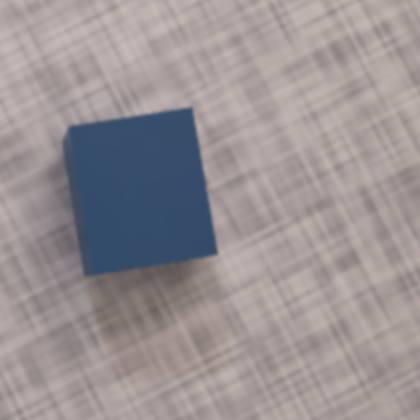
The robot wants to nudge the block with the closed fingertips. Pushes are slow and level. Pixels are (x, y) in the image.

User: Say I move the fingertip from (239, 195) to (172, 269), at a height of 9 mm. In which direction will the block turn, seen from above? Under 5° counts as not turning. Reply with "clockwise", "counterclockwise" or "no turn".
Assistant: clockwise
